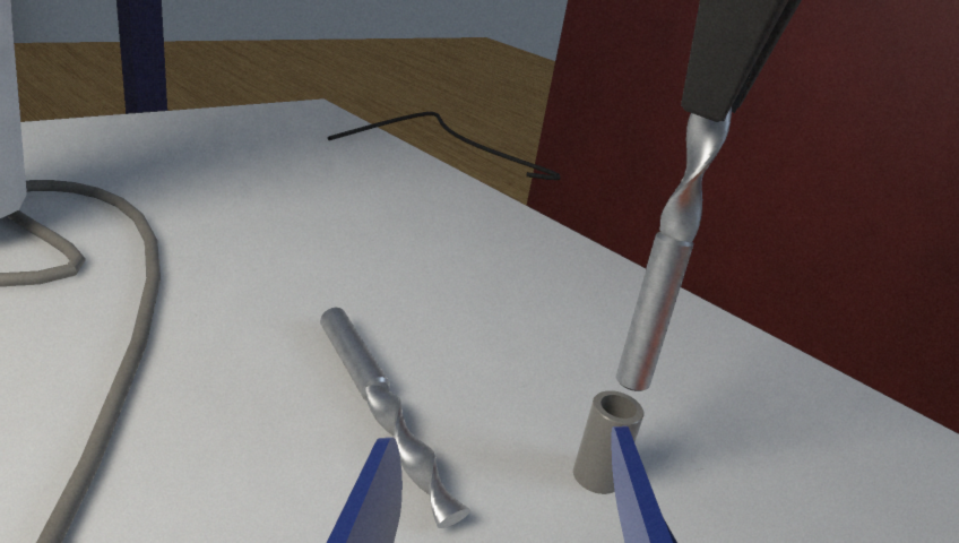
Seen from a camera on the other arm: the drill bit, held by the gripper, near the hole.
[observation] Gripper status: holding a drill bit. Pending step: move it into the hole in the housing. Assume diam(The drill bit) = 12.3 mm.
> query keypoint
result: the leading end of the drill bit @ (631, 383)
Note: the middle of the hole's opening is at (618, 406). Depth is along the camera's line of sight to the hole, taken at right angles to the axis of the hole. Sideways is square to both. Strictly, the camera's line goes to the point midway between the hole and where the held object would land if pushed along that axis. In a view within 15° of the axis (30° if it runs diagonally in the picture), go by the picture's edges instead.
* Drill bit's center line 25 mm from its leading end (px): (650, 321)
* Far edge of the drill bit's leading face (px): (633, 377)
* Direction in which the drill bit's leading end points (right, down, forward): [-0.17, 0.91, 0.38]
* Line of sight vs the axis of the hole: 54°
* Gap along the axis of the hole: 9.5 mm
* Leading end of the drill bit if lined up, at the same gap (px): (625, 385)
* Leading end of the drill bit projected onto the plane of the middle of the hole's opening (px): (625, 404)

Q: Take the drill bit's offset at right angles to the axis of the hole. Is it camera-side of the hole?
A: No.

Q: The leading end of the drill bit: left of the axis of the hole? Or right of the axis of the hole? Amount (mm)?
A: 2.1 mm right

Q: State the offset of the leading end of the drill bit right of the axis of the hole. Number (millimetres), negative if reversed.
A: +2.1

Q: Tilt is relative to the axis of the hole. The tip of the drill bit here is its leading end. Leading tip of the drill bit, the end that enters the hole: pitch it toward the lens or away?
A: Away

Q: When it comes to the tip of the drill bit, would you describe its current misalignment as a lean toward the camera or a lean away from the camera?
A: Toward
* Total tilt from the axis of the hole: 6°
